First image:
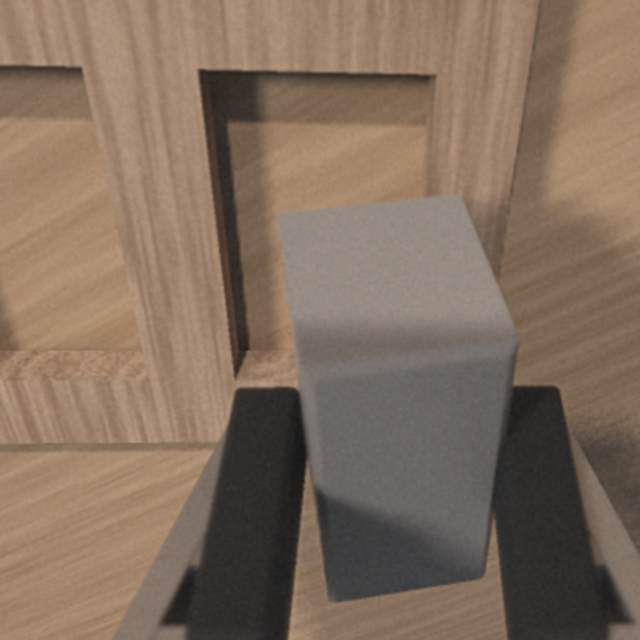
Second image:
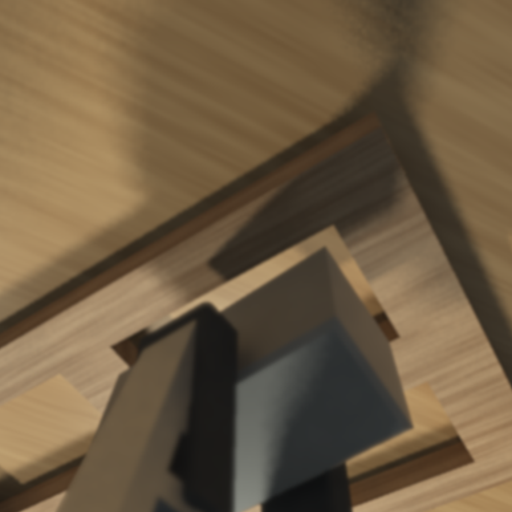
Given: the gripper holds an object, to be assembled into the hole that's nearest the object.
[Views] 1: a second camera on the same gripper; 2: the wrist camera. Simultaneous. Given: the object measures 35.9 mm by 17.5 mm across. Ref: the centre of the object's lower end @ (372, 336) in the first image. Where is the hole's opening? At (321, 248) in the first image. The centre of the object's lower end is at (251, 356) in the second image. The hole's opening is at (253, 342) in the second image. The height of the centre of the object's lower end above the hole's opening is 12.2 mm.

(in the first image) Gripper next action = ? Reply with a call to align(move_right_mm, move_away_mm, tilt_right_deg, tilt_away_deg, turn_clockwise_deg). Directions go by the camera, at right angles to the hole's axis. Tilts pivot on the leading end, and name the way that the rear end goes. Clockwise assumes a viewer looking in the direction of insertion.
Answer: align(-5.6, -3.3, -8, -3, 3)
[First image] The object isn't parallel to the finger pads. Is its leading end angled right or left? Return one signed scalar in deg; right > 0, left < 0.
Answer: -10
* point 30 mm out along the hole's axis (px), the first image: (317, 433)
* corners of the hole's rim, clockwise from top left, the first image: (197, 69), (436, 74), (412, 380), (234, 380)
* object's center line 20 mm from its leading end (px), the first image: (406, 478)
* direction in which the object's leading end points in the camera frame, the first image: [-0.18, -0.72, 0.67]
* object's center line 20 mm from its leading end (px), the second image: (244, 438)
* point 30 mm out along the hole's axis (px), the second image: (252, 477)
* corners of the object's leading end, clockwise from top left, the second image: (128, 372), (322, 252), (380, 338), (191, 442)
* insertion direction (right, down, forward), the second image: [0.01, -0.64, 0.77]
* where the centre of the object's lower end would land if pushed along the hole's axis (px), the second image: (252, 309)
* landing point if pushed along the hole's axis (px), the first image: (369, 271)
